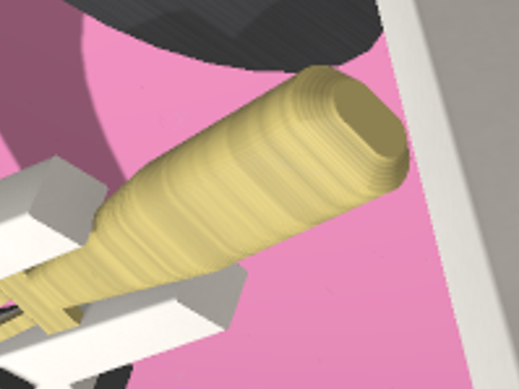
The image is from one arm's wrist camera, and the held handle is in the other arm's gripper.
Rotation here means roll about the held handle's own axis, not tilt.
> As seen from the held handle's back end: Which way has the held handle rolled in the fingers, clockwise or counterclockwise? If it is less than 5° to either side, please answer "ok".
counterclockwise
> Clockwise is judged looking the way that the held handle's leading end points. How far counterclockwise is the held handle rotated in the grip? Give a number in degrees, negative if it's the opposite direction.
16
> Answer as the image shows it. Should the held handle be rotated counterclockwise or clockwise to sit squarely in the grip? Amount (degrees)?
counterclockwise, 16°
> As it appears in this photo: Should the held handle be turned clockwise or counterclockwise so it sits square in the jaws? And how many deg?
counterclockwise, 16°
